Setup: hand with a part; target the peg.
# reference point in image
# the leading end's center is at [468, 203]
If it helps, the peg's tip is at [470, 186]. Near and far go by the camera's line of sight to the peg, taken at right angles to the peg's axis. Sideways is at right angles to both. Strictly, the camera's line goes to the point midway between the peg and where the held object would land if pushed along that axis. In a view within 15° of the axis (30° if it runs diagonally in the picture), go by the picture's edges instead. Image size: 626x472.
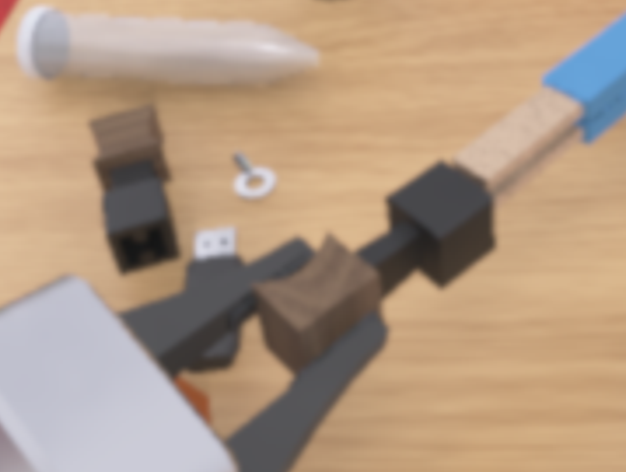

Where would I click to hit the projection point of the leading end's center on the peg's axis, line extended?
[461, 194]
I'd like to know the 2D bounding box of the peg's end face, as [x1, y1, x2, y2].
[452, 158, 489, 214]
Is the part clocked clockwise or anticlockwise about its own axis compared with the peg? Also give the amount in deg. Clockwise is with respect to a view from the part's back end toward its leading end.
Clockwise, 2°
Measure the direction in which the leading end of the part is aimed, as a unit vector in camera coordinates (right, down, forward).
[0.73, -0.43, 0.53]
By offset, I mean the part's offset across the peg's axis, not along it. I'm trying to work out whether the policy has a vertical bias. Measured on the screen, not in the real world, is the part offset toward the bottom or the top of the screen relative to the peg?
Bottom
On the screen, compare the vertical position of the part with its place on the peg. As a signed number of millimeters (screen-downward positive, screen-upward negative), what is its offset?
+3 mm
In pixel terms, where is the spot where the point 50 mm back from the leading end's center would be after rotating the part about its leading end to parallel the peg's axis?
[310, 331]
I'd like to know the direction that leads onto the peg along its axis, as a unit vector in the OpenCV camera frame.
[0.70, -0.46, 0.54]
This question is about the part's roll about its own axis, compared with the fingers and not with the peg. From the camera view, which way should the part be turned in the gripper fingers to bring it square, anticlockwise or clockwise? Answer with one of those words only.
clockwise
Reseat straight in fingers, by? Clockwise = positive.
+18°
